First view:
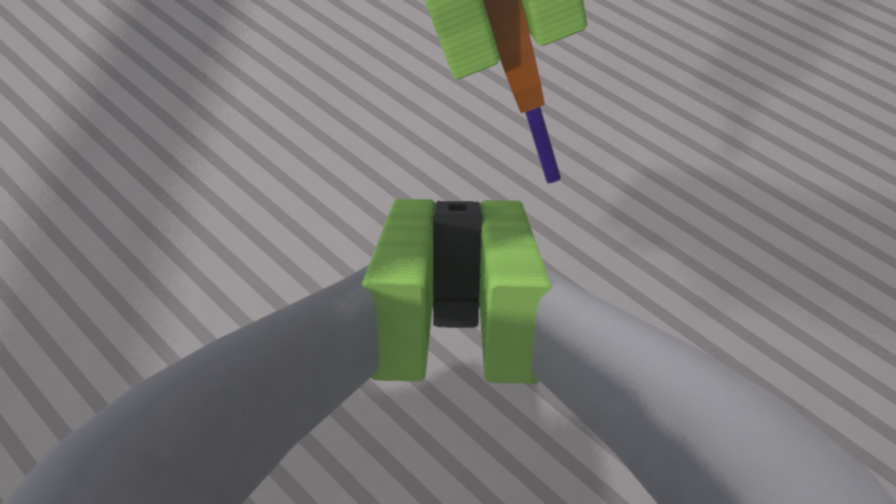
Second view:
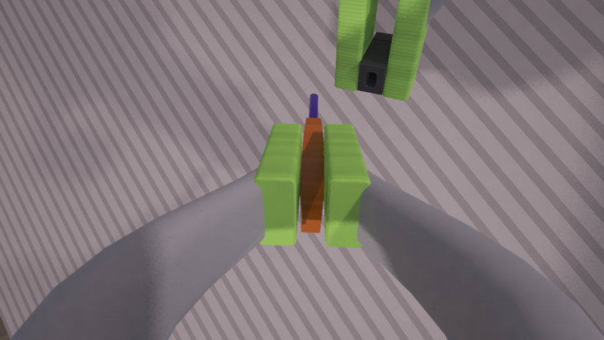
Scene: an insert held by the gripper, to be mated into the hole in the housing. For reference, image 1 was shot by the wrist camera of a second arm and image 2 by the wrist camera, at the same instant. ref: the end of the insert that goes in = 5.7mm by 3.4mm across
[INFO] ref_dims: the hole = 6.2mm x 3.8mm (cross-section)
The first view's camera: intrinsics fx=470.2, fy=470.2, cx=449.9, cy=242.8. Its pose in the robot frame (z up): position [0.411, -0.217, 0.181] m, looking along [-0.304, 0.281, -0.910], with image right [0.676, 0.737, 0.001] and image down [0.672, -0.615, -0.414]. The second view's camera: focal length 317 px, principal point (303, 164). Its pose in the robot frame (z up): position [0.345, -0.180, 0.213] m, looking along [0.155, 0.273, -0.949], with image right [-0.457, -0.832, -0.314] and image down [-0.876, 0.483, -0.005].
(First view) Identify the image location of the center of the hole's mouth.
(457, 207)
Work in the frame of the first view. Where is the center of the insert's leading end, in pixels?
(553, 178)
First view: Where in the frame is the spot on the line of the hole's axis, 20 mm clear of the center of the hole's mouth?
(459, 105)
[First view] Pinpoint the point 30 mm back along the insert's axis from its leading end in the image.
(512, 42)
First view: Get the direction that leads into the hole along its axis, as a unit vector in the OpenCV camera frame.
[-0.01, 0.95, 0.31]
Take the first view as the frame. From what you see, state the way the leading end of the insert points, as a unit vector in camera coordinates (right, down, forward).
[0.35, 0.86, 0.36]
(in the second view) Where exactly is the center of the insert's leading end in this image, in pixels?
(313, 99)
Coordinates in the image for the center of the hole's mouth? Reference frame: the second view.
(370, 79)
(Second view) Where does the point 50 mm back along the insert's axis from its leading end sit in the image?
(311, 194)
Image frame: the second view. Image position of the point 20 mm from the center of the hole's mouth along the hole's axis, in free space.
(354, 113)
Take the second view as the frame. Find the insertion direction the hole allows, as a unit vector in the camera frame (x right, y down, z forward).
[0.39, -0.71, 0.59]
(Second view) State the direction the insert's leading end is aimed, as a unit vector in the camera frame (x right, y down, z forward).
[0.03, -0.70, 0.71]
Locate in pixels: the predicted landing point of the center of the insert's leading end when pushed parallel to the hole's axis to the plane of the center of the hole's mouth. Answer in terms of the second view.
(317, 93)
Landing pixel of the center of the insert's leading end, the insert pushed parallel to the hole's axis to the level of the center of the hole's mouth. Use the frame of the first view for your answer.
(551, 197)
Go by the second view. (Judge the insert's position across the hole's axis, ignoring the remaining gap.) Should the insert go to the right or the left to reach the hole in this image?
The right
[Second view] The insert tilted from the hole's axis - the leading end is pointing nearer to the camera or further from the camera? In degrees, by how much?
further, 13°
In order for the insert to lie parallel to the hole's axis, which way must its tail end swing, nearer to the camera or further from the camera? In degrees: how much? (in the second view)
further, 13°
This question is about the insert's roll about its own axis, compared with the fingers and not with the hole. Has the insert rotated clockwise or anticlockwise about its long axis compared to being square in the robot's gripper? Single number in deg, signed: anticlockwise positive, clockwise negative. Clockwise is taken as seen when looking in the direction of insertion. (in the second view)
-3
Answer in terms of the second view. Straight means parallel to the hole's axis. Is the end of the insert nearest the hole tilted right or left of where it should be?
left
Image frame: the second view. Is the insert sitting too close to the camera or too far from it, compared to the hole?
Too far
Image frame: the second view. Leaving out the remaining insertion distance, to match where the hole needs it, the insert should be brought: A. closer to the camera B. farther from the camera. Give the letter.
A
